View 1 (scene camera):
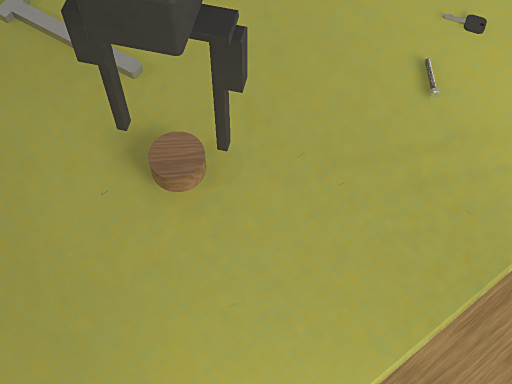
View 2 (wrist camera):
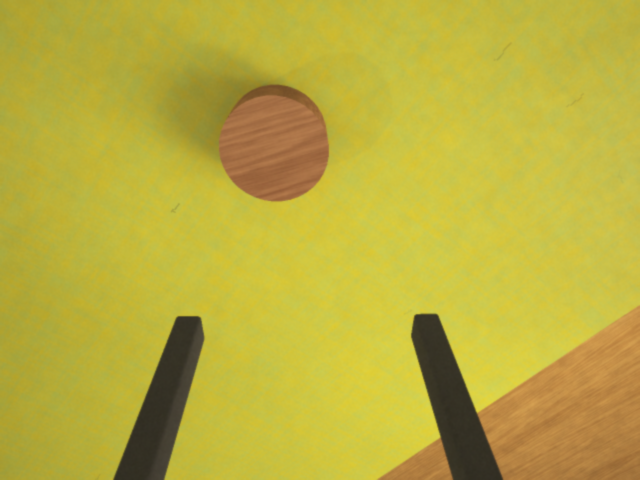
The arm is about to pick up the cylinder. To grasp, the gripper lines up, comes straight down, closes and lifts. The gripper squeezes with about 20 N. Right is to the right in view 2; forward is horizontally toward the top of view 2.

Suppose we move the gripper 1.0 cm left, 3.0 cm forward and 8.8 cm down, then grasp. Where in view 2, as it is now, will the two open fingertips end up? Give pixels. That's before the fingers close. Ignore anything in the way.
[211, 136] and [354, 136]

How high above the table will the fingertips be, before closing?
0.5 cm

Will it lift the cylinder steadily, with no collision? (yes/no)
yes

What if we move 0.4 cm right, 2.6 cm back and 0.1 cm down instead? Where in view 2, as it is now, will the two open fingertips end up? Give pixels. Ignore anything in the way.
[227, 384] and [414, 382]

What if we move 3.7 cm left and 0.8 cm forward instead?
[68, 309] and [288, 307]
